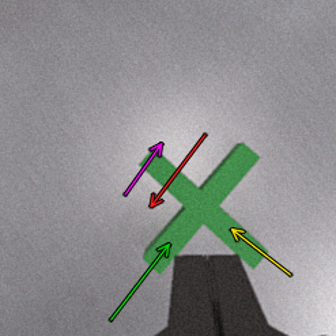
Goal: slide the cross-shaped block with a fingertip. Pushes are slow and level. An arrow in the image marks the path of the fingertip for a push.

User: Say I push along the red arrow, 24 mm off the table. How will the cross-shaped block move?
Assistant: It slides, and turns counterclockwise by about 40° (seen from above).

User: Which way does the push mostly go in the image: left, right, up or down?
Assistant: down
